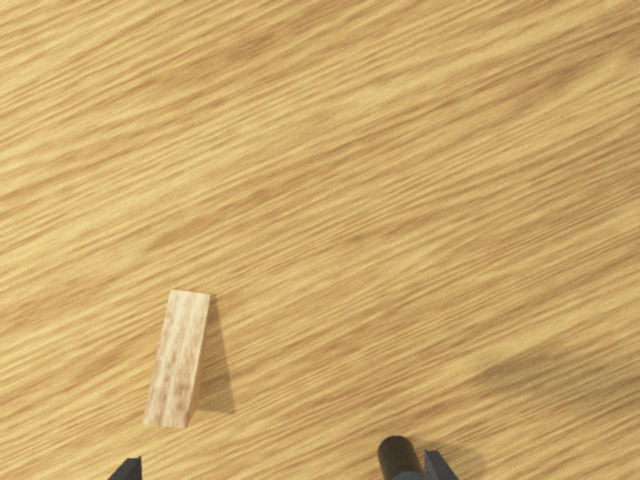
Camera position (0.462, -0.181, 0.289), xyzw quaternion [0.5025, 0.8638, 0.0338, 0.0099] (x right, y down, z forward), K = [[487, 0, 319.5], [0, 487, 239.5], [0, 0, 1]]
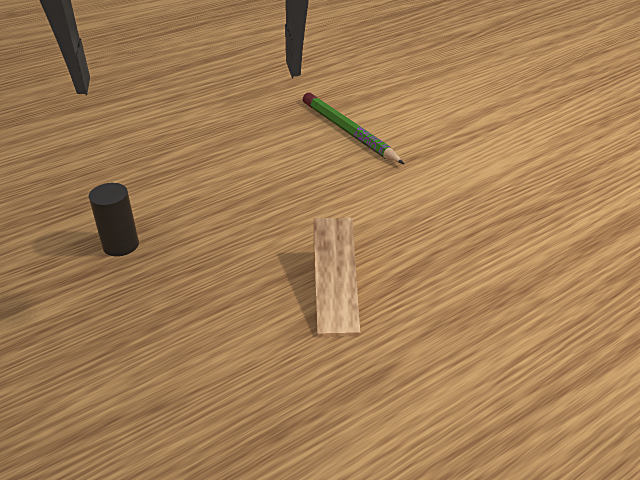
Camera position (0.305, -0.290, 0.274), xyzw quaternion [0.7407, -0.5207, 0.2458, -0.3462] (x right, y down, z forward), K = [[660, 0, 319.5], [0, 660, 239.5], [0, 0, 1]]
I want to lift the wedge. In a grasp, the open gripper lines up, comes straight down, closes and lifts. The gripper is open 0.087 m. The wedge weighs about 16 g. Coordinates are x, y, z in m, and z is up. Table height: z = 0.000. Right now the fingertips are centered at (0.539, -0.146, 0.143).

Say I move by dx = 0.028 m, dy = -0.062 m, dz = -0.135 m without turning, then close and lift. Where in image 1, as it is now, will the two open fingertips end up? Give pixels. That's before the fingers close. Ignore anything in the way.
(105, 341) and (255, 337)

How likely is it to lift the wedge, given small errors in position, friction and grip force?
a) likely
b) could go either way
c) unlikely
a
